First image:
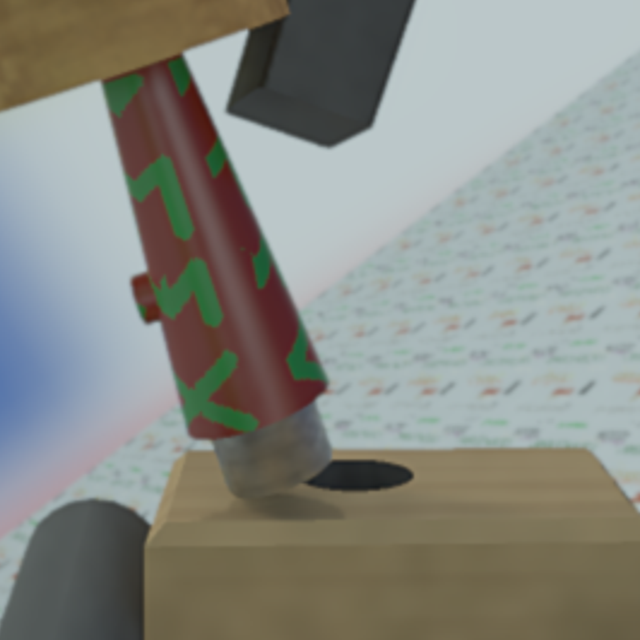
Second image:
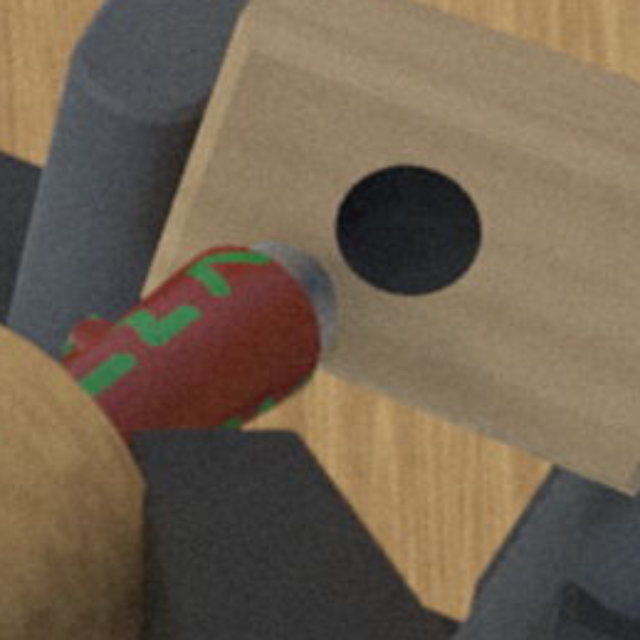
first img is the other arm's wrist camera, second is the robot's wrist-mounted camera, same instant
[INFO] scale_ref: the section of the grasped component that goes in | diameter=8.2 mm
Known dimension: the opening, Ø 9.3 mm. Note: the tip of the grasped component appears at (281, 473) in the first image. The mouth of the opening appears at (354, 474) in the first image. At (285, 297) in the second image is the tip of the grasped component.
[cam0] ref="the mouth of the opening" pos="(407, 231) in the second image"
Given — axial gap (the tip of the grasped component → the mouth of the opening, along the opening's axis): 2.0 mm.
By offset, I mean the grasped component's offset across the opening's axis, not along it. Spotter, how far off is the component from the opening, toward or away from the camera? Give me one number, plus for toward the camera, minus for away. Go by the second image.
-6.4 mm
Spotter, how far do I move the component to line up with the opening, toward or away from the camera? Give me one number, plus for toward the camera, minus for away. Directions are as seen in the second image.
+6.4 mm
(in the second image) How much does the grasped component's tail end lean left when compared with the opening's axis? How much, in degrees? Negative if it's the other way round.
+19
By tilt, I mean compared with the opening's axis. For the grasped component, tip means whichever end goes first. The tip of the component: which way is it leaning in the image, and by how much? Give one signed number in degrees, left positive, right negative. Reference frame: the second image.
-19°
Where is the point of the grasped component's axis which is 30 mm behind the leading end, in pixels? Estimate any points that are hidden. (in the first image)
(149, 88)
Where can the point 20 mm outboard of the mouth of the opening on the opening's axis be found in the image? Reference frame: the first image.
(355, 219)
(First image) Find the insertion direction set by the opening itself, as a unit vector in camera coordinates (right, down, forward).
[0.00, 1.00, -0.03]
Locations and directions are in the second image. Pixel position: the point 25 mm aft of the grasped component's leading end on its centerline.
(61, 455)
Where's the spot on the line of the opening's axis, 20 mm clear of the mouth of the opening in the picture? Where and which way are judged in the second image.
(361, 383)
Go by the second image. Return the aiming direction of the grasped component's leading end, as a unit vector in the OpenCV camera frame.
[0.62, -0.38, 0.69]
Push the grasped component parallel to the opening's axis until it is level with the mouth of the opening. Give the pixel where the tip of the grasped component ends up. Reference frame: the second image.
(290, 284)
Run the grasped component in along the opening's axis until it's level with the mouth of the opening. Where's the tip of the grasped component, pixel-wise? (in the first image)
(281, 500)
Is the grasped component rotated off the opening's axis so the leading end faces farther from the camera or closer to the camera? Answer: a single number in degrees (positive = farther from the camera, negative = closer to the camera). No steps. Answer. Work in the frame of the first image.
+4
